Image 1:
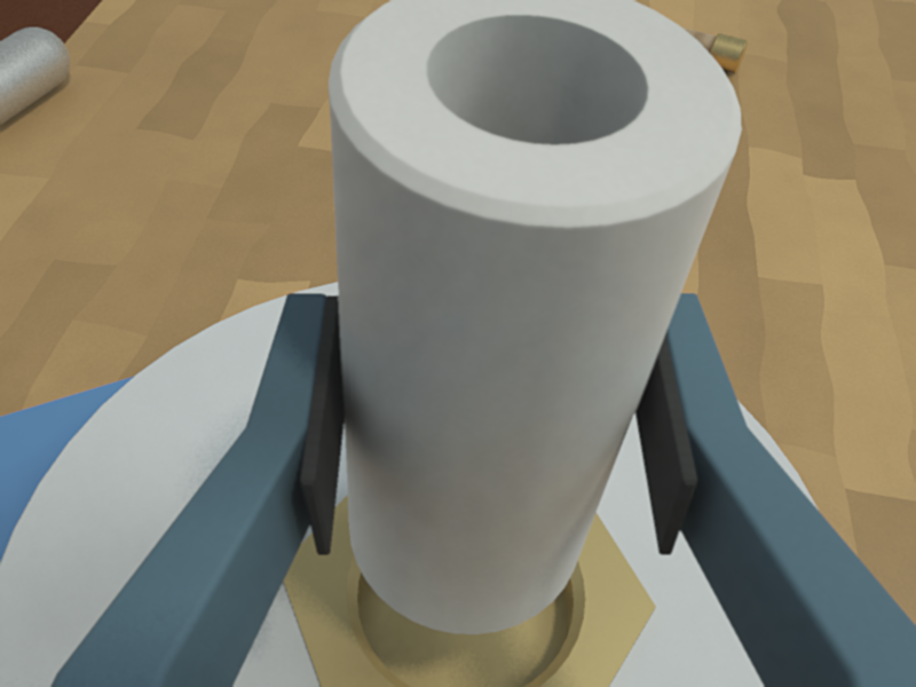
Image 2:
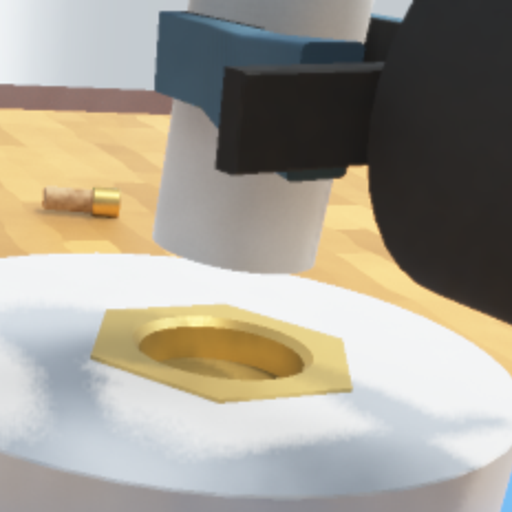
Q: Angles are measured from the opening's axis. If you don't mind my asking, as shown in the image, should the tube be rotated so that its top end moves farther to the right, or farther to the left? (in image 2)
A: Its top end should move 3° farther to the left.

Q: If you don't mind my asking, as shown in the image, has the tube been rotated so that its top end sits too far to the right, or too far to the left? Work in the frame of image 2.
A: Its top end sits 3° too far to the right.

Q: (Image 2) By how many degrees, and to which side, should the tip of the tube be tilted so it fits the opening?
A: 3° to the right

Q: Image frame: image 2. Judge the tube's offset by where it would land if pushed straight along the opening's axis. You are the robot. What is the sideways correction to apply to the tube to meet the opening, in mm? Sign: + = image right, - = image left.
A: +0.9 mm

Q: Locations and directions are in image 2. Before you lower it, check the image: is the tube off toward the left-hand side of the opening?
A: Yes
